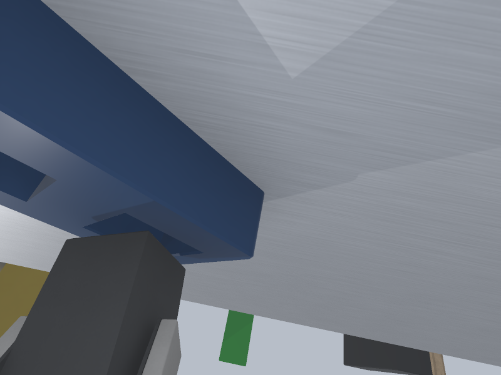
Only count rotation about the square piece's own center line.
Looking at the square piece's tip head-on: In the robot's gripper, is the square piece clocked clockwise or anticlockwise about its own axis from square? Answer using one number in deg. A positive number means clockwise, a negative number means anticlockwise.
+14
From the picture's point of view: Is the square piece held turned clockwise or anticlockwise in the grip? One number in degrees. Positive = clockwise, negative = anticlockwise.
-14
